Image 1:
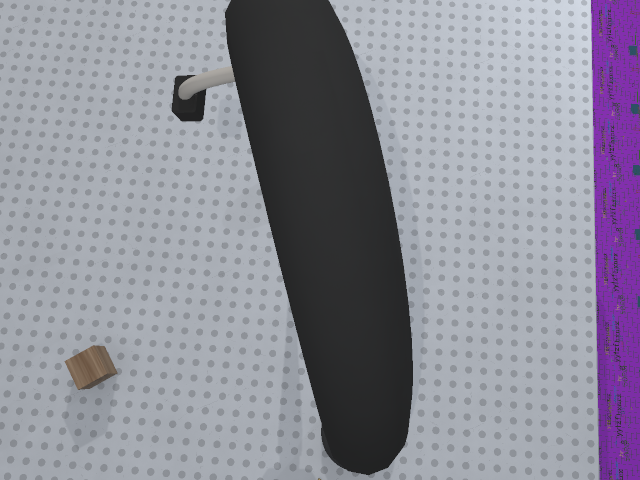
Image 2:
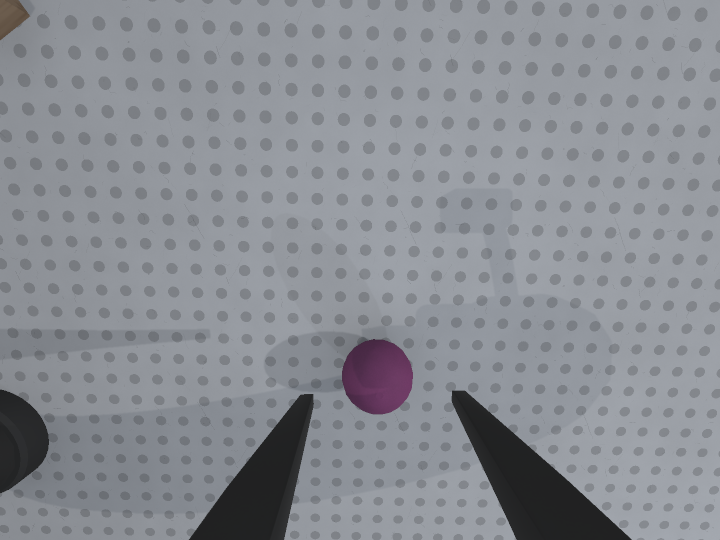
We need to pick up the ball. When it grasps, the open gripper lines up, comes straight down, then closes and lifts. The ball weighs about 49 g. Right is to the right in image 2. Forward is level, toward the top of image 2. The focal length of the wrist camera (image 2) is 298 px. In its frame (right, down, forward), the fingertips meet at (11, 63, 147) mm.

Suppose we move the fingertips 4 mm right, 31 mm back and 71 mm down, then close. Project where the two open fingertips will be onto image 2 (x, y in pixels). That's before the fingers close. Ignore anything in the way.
(334, 381) and (426, 379)

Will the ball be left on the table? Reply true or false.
false

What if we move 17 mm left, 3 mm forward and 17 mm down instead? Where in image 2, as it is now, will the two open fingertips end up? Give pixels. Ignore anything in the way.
(286, 375) and (410, 372)
